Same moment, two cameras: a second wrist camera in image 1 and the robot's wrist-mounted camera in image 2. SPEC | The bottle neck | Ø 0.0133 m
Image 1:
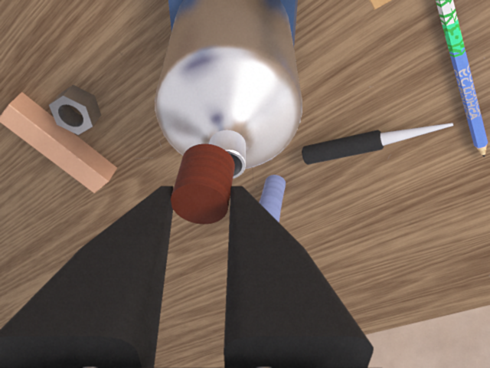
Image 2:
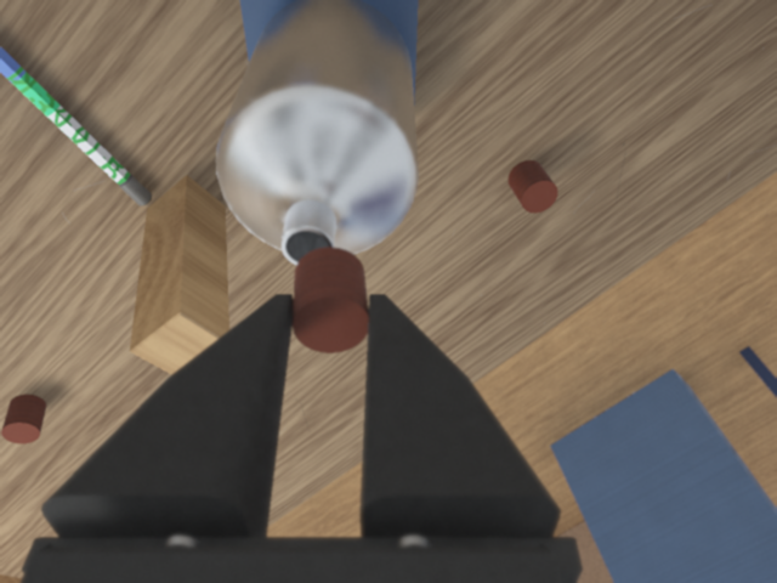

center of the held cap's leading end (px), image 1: x=208, y=163
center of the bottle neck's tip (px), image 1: x=226, y=165
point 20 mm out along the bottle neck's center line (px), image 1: x=224, y=206
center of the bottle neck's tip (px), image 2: x=307, y=248
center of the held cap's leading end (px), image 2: x=329, y=274
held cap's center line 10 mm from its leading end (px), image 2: x=330, y=301
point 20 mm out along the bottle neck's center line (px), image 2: x=298, y=303
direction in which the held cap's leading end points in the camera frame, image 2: [-0.09, -0.65, 0.76]
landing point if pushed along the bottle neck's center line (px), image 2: x=331, y=262
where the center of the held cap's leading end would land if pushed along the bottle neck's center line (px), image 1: x=209, y=154
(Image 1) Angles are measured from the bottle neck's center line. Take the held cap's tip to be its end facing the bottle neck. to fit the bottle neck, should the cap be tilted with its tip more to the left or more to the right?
left
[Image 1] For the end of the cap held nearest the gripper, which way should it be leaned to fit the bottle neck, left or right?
right
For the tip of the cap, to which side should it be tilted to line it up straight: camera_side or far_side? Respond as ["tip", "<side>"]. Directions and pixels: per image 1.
["tip", "far_side"]
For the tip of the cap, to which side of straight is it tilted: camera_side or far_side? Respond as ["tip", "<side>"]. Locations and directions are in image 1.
["tip", "camera_side"]
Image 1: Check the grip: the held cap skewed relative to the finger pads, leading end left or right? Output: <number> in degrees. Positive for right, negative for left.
5.3
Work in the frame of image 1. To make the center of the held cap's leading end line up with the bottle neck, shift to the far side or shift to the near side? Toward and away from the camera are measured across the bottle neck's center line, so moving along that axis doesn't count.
far side
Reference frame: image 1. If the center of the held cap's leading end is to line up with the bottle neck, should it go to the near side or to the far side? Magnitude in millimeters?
4.2 mm to the far side
